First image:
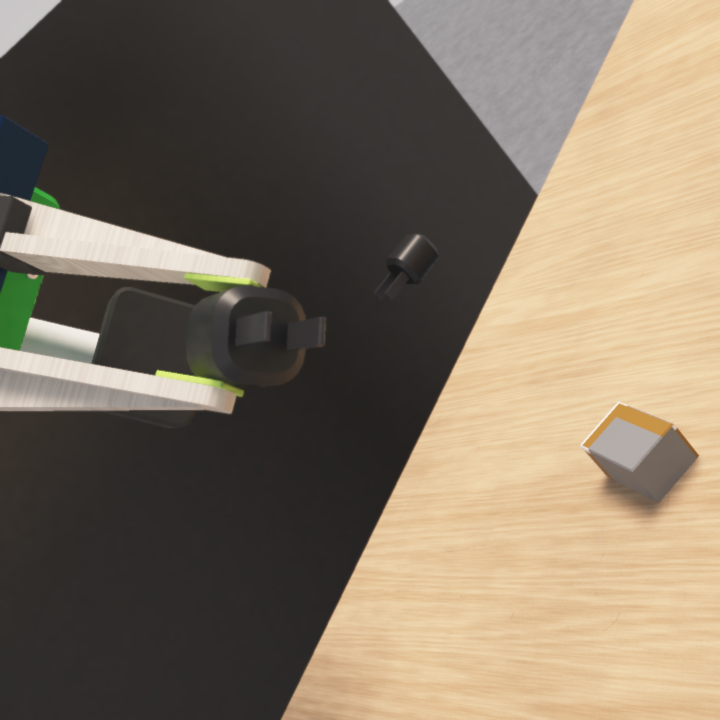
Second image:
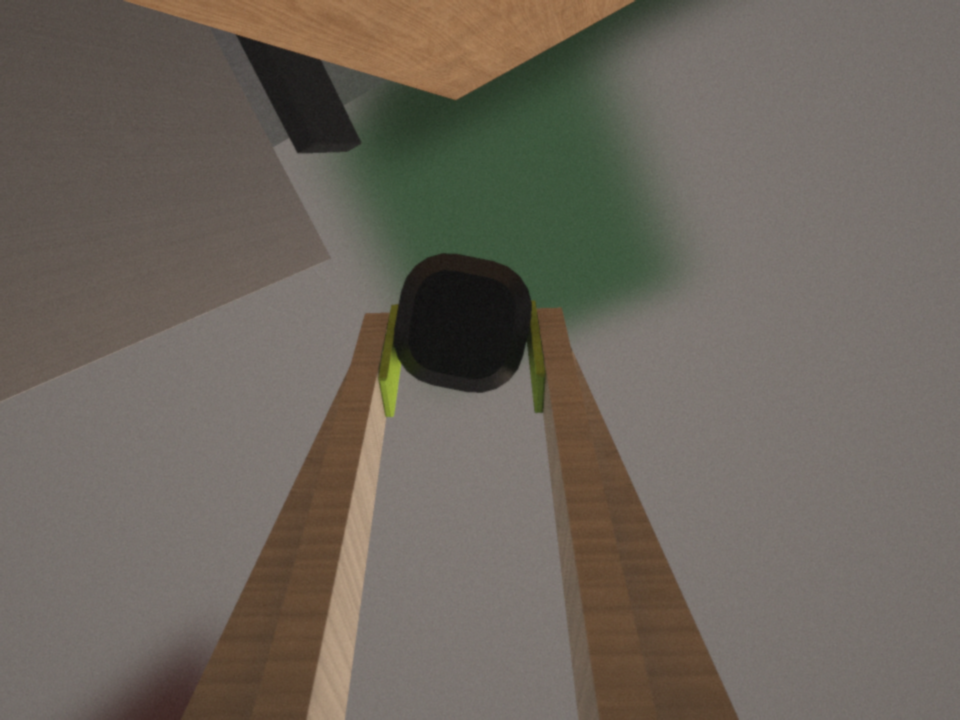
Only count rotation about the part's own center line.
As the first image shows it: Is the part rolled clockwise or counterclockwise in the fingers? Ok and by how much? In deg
counterclockwise, 13°
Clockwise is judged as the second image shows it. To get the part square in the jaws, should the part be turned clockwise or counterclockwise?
counterclockwise
